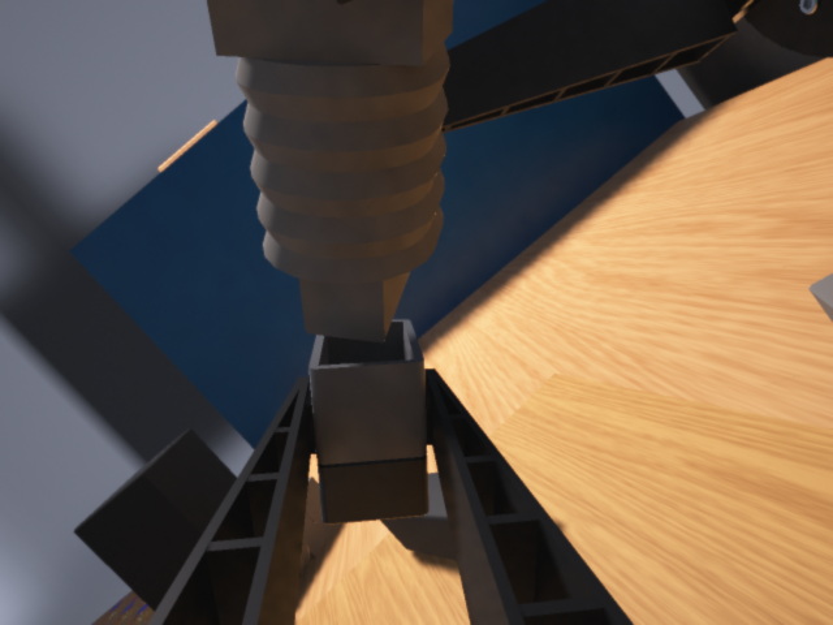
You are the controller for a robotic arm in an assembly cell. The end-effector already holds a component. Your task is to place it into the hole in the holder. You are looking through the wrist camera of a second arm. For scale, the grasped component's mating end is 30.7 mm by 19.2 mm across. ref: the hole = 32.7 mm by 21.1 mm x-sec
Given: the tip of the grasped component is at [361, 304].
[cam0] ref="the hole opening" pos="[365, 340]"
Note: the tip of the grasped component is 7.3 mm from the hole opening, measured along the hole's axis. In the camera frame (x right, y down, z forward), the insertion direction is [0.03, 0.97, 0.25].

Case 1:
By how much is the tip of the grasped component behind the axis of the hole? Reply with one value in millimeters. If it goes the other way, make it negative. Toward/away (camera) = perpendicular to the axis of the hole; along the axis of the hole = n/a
8.0
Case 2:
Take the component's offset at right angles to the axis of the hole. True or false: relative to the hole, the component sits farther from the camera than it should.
True
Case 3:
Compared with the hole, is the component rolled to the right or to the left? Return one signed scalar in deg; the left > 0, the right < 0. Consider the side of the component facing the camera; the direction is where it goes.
17
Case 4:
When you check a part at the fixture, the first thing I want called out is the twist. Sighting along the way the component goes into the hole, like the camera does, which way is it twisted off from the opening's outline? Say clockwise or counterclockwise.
clockwise
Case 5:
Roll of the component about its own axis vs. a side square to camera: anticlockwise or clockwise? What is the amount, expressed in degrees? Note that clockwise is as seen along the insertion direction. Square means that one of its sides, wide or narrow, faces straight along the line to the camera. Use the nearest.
17° clockwise
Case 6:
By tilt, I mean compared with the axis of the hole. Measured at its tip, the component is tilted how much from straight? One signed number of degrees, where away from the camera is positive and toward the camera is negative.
+21°
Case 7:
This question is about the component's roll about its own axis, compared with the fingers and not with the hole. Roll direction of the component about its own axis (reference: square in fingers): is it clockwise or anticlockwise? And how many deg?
16° clockwise
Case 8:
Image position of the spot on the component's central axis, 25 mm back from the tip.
[357, 215]
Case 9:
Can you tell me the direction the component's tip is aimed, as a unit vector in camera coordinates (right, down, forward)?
[-0.01, 0.82, 0.57]
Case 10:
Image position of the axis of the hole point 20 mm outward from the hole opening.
[361, 260]
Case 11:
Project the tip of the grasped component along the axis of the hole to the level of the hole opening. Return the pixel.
[363, 332]
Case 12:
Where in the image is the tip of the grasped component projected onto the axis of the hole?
[364, 312]
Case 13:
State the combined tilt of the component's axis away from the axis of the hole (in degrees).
21
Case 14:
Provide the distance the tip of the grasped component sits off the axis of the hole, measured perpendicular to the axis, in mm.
8.0
